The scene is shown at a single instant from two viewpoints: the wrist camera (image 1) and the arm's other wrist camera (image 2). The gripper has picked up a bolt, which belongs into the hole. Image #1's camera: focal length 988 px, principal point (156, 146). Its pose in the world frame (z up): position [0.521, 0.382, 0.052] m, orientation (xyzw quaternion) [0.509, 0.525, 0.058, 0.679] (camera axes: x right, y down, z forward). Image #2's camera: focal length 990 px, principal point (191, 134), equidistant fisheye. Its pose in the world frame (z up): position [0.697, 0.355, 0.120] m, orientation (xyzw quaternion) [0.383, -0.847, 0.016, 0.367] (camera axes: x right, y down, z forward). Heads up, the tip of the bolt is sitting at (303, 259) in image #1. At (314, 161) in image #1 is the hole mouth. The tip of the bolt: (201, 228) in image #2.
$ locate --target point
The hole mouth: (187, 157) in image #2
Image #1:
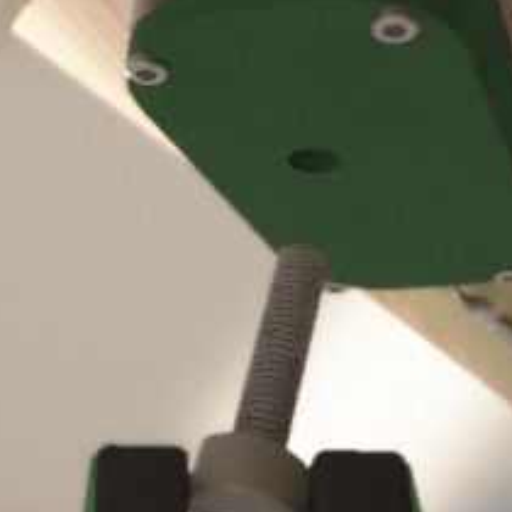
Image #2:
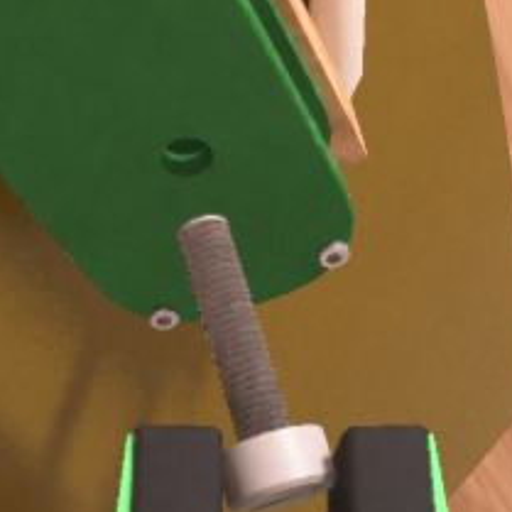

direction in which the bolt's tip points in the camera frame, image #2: [-0.26, -0.81, 0.53]
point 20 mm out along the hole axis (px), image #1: (309, 321)
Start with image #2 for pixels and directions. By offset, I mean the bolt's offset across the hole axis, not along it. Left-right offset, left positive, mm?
-0.8 mm
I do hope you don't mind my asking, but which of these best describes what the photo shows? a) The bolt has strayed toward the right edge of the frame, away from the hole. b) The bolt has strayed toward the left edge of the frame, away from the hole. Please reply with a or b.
a
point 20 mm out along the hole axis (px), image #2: (199, 282)
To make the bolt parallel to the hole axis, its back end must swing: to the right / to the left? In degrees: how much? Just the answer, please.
left, 9.7°
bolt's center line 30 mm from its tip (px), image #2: (279, 482)
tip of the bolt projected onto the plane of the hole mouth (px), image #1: (306, 162)
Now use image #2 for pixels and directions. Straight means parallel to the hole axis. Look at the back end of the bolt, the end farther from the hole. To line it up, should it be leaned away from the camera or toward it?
Toward it
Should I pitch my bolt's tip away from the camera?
Yes.
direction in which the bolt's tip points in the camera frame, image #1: [0.29, -0.69, 0.67]
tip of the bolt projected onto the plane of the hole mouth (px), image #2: (193, 154)
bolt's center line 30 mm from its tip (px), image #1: (244, 502)
